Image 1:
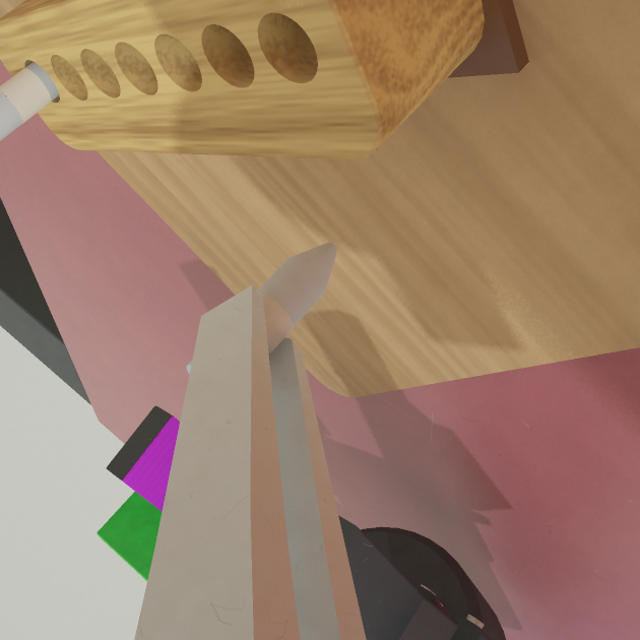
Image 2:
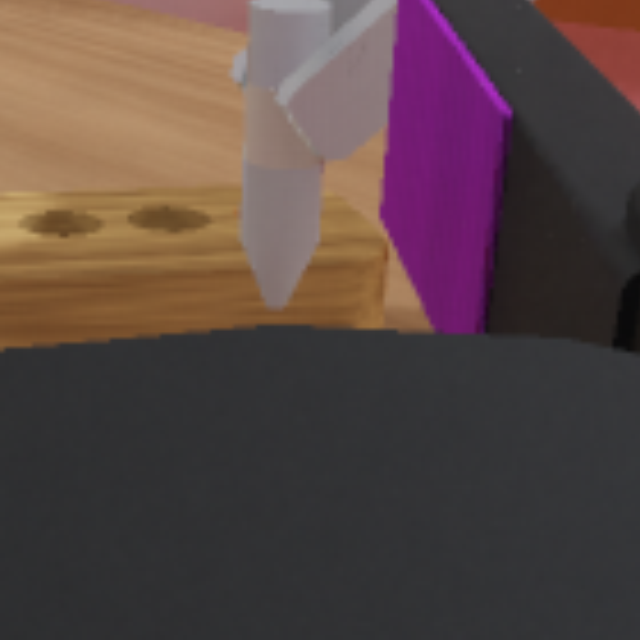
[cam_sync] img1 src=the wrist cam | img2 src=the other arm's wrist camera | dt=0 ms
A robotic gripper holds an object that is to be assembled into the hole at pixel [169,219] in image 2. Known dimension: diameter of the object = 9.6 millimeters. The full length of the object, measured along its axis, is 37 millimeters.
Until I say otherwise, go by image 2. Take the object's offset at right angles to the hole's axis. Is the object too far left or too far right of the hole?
right
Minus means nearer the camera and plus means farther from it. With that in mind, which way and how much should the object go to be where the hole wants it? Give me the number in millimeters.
+37.6 mm
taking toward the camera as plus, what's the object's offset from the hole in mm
+37.6 mm
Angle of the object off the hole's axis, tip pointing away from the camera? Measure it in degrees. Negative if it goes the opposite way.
1
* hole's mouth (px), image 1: (227, 57)
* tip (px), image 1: (332, 246)
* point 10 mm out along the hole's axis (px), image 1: (187, 90)
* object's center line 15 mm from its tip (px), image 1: (284, 299)
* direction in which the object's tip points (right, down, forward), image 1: [0.63, -0.69, 0.35]
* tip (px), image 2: (275, 305)
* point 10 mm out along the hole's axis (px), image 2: (171, 150)
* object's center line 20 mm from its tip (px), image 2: (284, 145)
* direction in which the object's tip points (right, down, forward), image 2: [-0.01, 0.97, 0.23]
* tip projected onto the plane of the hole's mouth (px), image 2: (275, 316)
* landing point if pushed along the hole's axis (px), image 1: (337, 242)
